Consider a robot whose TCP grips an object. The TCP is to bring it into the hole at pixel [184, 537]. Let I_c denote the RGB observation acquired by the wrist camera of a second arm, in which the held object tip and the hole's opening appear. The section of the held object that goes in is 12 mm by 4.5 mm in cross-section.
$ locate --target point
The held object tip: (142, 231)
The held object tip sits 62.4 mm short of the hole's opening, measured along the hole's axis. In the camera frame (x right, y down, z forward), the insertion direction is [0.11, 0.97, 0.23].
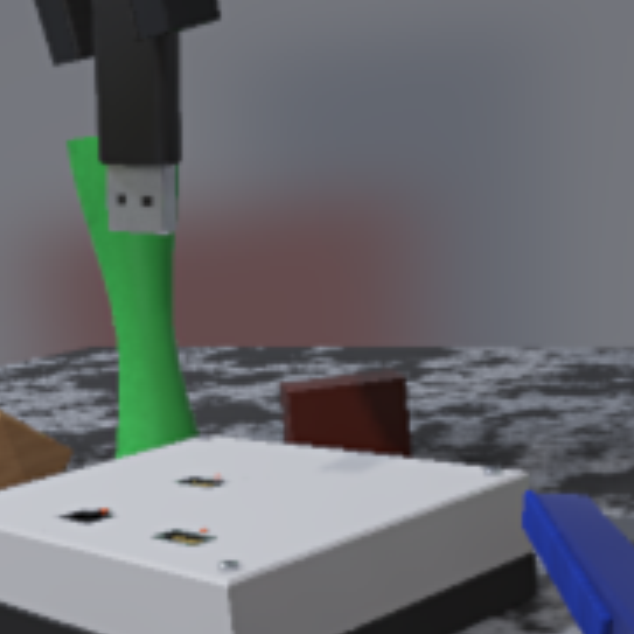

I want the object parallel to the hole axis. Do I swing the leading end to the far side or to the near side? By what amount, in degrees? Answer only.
6° to the near side

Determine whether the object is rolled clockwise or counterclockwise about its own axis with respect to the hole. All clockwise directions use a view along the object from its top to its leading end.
counterclockwise

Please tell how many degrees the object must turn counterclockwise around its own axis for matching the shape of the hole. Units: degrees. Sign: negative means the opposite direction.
-20

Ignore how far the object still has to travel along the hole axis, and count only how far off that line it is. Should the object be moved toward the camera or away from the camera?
away from the camera

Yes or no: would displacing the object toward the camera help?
No

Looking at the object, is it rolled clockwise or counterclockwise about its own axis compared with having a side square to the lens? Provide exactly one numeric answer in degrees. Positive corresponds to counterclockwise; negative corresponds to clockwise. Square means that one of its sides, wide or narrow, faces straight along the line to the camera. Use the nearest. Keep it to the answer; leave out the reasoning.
-32
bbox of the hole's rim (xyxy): [155, 530, 213, 545]
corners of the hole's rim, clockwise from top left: (155, 536), (174, 530), (213, 538), (194, 545)
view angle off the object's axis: 82°
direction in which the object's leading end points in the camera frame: [0.01, 0.94, 0.33]
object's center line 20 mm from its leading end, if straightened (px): (128, 117)
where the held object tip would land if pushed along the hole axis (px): (181, 558)
